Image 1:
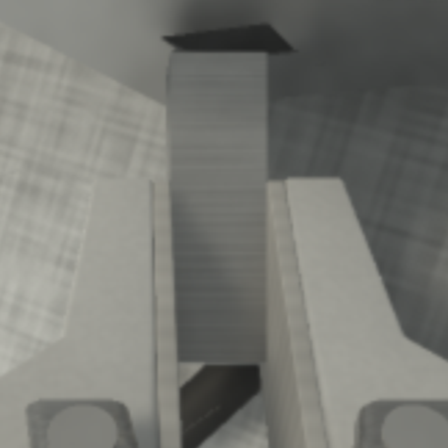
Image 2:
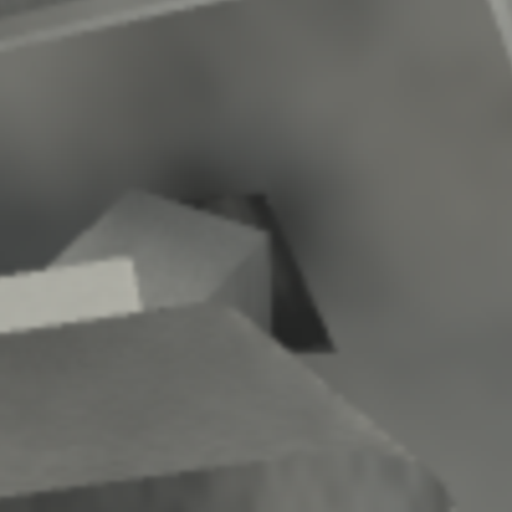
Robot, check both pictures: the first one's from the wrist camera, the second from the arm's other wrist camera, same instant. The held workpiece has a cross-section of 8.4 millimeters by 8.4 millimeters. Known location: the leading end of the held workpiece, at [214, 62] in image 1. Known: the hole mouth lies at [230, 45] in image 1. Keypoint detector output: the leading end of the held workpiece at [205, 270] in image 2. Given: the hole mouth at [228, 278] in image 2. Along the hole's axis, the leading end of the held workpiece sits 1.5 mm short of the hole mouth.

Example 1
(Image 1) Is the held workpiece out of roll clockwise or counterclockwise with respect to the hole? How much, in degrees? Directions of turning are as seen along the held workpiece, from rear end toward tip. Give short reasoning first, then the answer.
Across its tip, its midline runs from [168, 62] to [259, 62]
Matched to the hole, that would run from [171, 67] to [258, 57]
So it's rolled about 24° clockwise
So: 24° clockwise
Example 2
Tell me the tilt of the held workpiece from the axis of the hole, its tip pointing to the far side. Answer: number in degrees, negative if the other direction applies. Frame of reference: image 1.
0
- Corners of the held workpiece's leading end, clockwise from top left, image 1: [170, 49], [266, 49], [253, 73], [166, 73]
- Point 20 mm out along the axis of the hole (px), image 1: [230, 265]
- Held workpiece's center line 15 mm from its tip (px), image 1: [214, 226]
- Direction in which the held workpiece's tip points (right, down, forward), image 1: [0.00, -1.00, 0.01]
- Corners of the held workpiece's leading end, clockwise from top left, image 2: [134, 185], [271, 230], [275, 354], [146, 305]
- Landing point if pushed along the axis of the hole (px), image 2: [220, 254]
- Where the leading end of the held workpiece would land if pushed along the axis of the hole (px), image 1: [214, 46]
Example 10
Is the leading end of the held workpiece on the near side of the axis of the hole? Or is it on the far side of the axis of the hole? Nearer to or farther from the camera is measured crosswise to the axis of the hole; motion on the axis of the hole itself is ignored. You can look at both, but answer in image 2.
Near side
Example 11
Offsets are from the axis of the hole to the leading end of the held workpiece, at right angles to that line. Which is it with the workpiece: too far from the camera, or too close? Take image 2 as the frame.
Too close to the camera, 1.0 mm.
